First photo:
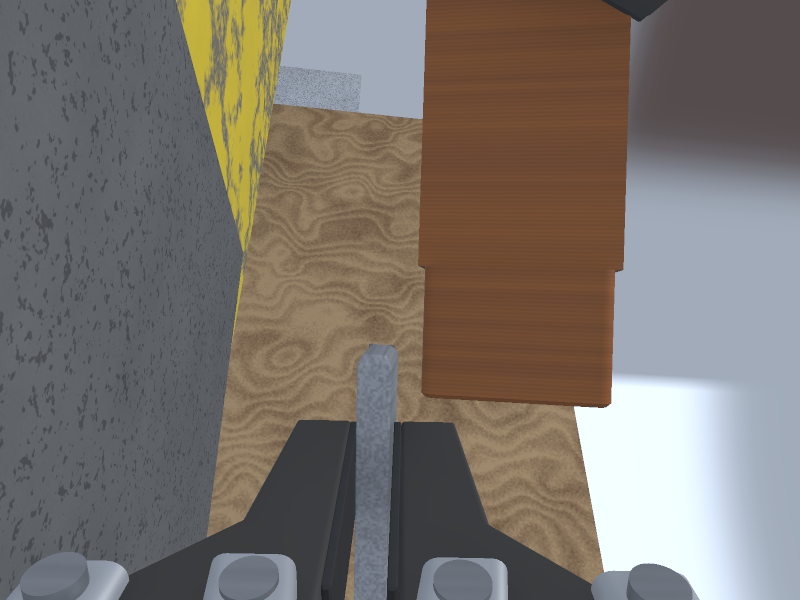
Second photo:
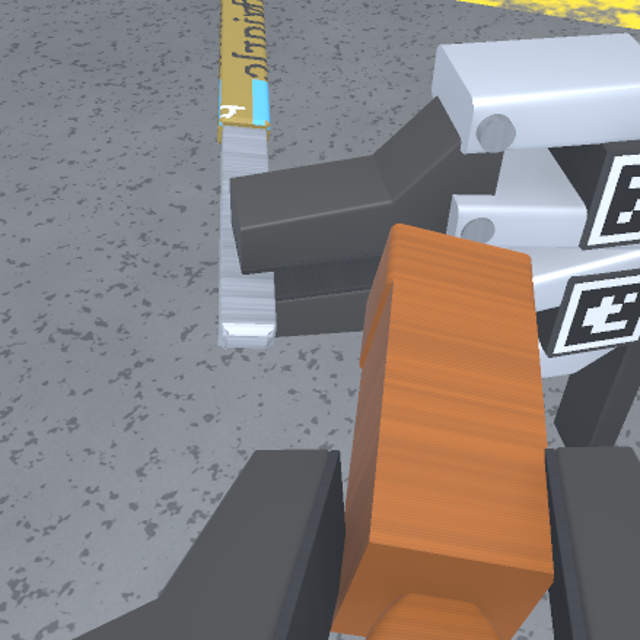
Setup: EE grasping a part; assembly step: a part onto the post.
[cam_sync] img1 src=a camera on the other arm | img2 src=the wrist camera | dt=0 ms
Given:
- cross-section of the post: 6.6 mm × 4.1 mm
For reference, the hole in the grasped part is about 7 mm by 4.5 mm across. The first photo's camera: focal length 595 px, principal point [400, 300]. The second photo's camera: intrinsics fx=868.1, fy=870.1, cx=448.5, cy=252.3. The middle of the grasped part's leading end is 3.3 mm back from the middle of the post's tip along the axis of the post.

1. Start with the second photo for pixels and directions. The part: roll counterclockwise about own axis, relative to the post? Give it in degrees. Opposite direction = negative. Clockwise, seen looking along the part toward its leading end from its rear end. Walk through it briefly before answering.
Across its leading end, its midline runs from [378, 265] to [513, 296]
Matched to the post, that would run from [377, 267] to [514, 293]
So it's rolled about 3° clockwise
Answer: -3

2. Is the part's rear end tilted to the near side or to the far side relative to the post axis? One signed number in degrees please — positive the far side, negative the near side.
-2

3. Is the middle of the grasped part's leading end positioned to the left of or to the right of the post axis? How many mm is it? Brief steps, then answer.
Leading end at [446, 281], post at [247, 342]
Gap along the axis ≈ 3.3 mm
Pushed straight on, it lands at [441, 261]
Its miss has a component of 203.3 px right
Scale that way ≈ 8.55 px/mm
Offset = 203.3 / 8.55 = 23.8 mm
Answer: Right, 23.8 mm

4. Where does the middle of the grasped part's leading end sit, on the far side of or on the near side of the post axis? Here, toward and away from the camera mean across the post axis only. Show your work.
The second photo: leading end at [446, 281], post at [247, 342]
The first photo: leading end at [511, 388], post at [378, 349]
Let g be the gap along the axis, d the offset away from the second photo's camera, and s the offset to the right in the second photo
s ≈ 23.8 mm
In the second photo it looks -6.0 mm out along the axis: 0.73 g + 0.67 d - 0.1 s = -6.0
In the first photo it looks 11.2 mm across the axis (right is positive): -0.99 d + 0.1 s = 11.2
Solving: g = 3.2 mm, d = -8.9 mm
Answer: Near side

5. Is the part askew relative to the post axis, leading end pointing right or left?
Right

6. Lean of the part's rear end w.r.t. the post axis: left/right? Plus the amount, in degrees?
Left, 11°

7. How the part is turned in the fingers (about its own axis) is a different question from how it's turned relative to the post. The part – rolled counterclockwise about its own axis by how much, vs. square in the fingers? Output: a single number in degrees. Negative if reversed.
-19

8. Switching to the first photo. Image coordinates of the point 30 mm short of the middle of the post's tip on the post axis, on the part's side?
[384, 91]

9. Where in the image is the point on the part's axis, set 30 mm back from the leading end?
[522, 31]

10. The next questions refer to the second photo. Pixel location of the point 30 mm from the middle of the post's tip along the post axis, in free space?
[251, 575]

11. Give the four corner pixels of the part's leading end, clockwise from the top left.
[393, 219], [533, 253], [494, 335], [365, 306]

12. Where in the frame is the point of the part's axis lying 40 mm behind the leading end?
[438, 625]

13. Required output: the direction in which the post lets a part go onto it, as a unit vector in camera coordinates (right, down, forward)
[-0.18, -0.66, 0.73]

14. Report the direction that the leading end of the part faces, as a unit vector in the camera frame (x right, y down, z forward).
[0.02, -0.65, 0.76]

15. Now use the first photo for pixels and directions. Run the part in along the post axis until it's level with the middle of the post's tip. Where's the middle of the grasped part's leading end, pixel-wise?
[509, 425]

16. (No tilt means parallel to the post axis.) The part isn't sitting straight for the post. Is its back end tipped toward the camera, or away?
Away
